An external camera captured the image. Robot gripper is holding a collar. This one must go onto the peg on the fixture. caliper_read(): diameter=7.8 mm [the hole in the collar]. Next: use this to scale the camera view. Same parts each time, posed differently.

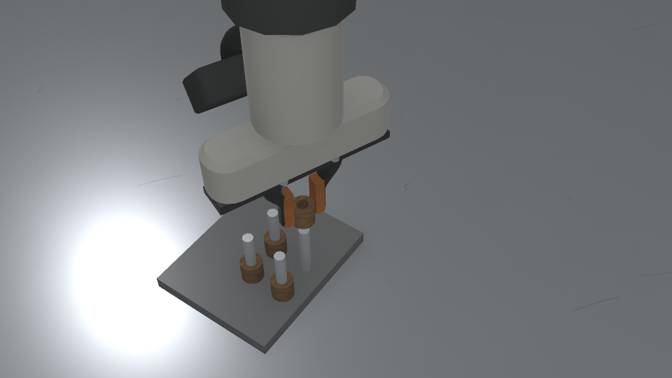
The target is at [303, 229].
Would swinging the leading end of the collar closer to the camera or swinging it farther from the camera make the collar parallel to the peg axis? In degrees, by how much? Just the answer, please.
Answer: 0 degrees
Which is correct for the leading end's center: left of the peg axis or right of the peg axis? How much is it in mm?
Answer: 0.0 mm
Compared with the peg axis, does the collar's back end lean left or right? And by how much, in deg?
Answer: 0 degrees
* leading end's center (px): [303, 220]

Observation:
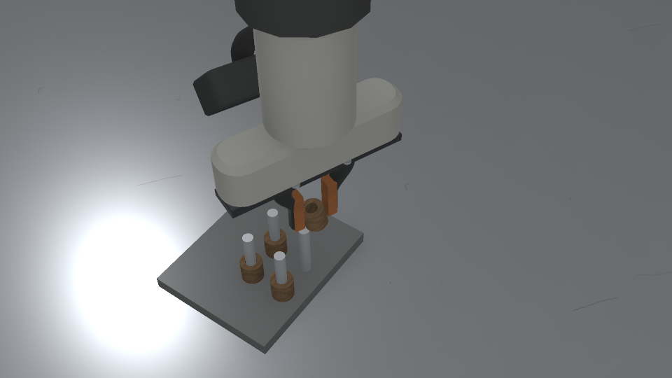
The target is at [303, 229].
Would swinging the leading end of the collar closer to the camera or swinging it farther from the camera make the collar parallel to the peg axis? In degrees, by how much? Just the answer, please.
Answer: closer, 5 degrees
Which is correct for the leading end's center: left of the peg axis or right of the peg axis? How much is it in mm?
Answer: right, 8.1 mm
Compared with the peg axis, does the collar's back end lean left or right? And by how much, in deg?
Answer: left, 10 degrees
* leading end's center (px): [316, 221]

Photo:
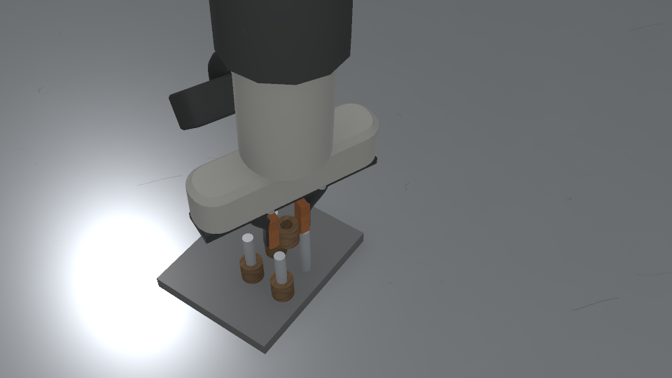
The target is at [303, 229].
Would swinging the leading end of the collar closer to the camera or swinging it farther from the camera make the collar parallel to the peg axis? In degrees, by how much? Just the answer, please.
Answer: 0 degrees
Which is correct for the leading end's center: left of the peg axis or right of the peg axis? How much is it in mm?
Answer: left, 10.5 mm
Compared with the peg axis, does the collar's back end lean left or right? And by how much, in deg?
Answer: left, 1 degree
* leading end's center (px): [287, 239]

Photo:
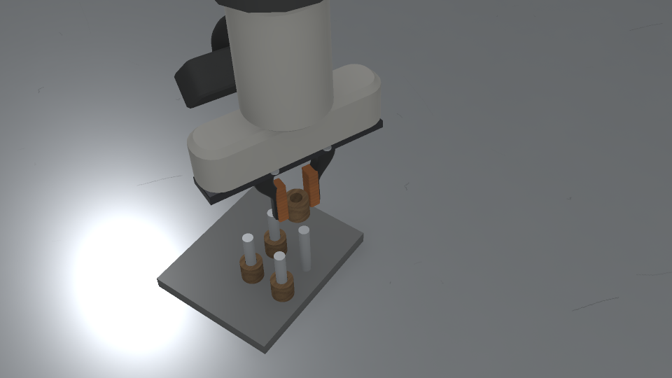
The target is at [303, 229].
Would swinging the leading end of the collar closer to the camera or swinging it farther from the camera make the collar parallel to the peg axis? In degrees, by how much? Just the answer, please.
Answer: closer, 1 degree
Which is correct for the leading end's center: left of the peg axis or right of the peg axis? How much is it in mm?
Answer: left, 3.0 mm
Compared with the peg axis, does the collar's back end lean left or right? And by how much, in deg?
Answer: left, 2 degrees
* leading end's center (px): [298, 213]

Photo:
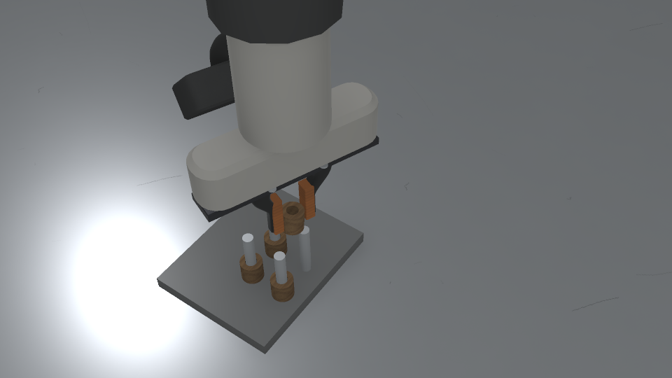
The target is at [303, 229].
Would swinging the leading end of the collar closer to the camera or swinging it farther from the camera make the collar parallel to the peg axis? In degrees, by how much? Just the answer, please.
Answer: farther, 2 degrees
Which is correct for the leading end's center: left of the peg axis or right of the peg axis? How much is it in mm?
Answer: left, 7.2 mm
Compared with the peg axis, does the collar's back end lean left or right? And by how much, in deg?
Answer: right, 4 degrees
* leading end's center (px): [292, 226]

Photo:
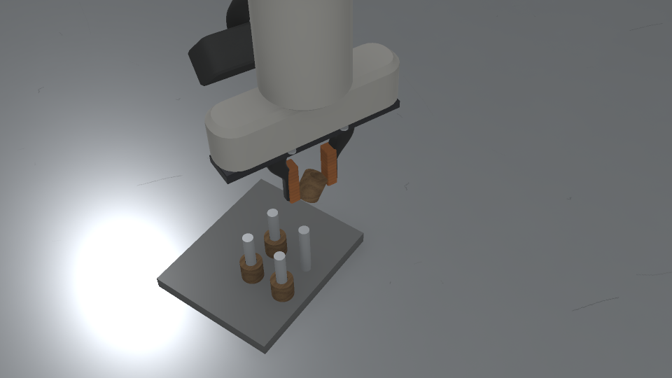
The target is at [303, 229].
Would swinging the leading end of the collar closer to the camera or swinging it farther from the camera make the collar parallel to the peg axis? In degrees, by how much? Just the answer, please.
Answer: farther, 17 degrees
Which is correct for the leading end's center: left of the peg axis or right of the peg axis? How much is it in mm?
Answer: right, 2.8 mm
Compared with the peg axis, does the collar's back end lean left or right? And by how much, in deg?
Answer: right, 25 degrees
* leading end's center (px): [306, 195]

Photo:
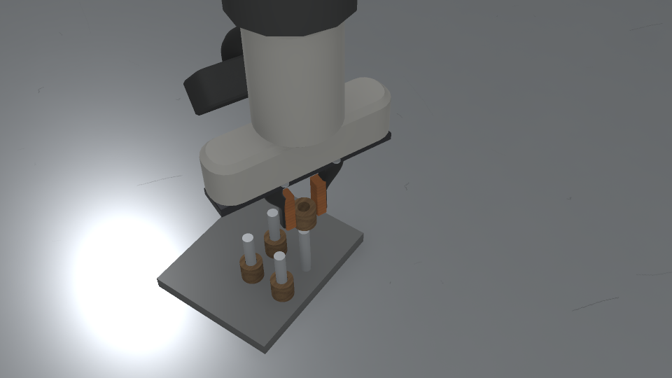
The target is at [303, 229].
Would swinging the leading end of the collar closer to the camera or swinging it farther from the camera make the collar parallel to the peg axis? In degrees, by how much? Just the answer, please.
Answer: closer, 3 degrees
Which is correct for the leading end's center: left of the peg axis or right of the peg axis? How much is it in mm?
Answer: right, 0.9 mm
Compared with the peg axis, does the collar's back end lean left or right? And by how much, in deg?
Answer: left, 1 degree
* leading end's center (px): [304, 221]

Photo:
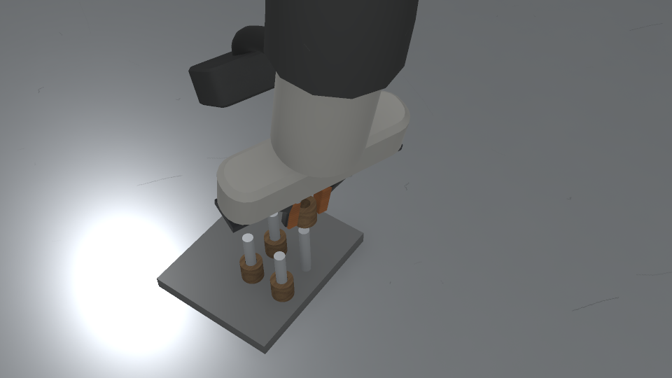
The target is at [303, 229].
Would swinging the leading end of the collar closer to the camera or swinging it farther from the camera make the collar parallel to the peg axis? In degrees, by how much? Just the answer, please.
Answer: 0 degrees
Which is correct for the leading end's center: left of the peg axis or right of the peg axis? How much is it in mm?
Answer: right, 1.1 mm
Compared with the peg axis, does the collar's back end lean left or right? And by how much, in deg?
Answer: 0 degrees
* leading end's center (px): [305, 219]
